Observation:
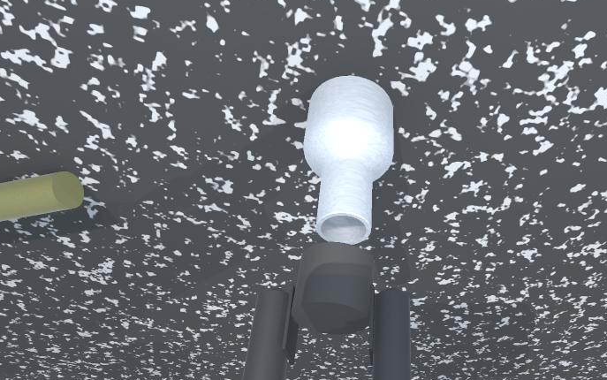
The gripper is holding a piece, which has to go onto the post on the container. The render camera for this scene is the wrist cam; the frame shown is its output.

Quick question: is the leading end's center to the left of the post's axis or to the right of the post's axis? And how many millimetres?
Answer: 0.8 mm left
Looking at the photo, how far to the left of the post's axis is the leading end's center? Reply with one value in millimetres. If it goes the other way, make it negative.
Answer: 0.8
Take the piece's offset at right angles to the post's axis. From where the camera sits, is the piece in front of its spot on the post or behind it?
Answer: behind
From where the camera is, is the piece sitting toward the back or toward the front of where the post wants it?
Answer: back
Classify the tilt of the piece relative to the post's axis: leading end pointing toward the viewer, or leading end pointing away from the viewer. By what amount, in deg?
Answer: 4° toward
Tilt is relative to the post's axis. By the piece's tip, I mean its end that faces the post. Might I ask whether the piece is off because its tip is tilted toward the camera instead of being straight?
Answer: Yes
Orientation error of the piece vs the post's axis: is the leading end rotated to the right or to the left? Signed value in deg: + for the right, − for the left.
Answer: 3
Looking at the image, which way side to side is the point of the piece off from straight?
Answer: Right
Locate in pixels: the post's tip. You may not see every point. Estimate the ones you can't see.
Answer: (343, 229)
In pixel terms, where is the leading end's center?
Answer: (338, 260)
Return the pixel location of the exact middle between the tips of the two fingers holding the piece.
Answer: (334, 294)
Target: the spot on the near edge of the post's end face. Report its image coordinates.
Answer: (344, 212)
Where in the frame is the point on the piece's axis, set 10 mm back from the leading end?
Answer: (333, 298)
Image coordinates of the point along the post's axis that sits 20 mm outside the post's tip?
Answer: (338, 300)
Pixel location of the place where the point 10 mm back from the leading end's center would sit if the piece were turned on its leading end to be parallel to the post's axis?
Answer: (335, 297)
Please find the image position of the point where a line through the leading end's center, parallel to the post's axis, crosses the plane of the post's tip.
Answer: (340, 234)
